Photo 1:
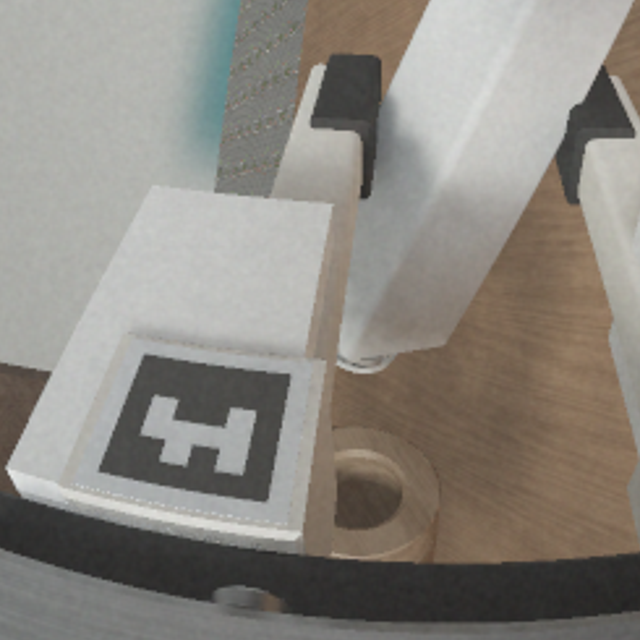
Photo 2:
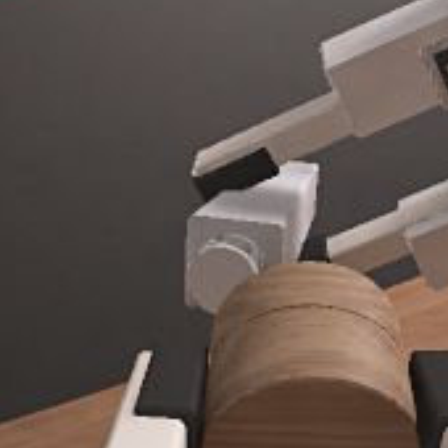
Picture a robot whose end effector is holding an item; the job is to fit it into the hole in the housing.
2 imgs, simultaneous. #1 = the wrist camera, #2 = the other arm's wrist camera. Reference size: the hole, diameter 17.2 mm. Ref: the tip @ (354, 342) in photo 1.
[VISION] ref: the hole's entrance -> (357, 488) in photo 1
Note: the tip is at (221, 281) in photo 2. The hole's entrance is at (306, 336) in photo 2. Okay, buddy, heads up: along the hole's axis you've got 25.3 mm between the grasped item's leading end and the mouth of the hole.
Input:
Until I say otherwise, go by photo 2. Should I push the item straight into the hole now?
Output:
Not yet. Tilt the item's rear end 9° left and 18° to the near side, pivoting on its tip. Shift the item 16 mm right and 8 mm to the near side. Then guide it straight in.
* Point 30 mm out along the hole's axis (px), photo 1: (352, 401)
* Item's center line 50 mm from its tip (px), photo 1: (462, 138)
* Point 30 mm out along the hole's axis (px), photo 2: (302, 241)
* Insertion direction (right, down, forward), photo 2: [0.01, 0.51, -0.86]
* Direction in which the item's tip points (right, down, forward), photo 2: [-0.13, 0.22, -0.97]
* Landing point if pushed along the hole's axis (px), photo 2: (212, 365)
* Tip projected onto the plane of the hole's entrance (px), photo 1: (357, 419)
